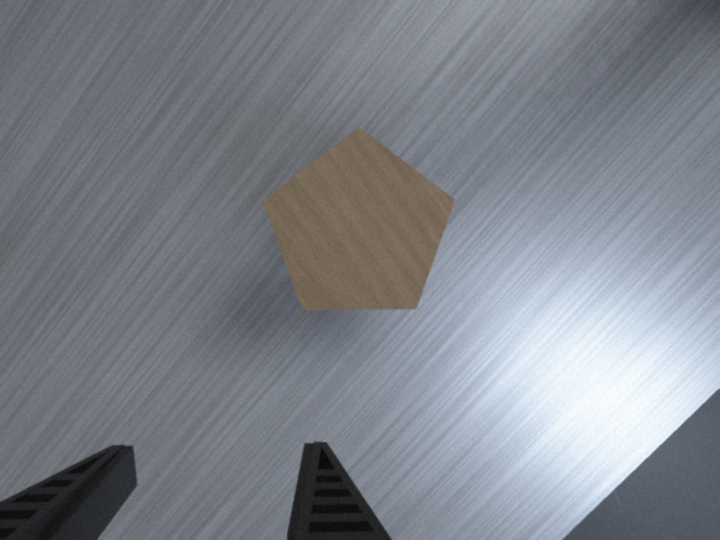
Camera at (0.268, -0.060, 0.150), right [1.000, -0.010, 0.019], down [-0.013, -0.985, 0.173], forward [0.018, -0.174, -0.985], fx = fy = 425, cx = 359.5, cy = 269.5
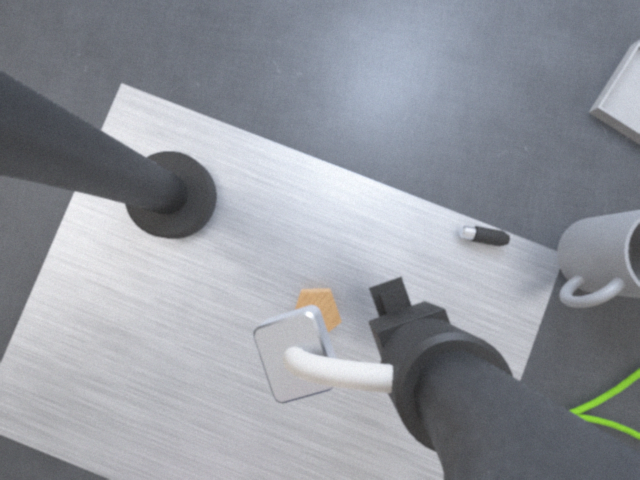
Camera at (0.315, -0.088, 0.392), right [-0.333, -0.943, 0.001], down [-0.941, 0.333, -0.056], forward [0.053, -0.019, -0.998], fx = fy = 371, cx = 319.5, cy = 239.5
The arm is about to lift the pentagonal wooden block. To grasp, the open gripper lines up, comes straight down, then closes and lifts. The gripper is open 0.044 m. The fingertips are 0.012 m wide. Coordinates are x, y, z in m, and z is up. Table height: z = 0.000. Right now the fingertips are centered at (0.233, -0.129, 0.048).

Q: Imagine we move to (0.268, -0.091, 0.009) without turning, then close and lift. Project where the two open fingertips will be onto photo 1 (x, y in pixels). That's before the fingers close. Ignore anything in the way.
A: (288, 288) and (417, 287)

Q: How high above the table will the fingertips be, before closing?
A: 0.009 m

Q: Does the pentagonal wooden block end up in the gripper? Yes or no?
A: Yes

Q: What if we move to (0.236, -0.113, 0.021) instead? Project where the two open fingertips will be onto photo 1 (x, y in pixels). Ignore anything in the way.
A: (186, 364) and (324, 362)

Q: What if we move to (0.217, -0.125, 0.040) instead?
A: (94, 433) and (252, 430)

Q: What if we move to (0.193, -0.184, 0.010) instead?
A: (95, 537) and (214, 534)

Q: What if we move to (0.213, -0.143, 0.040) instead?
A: (85, 493) and (240, 491)
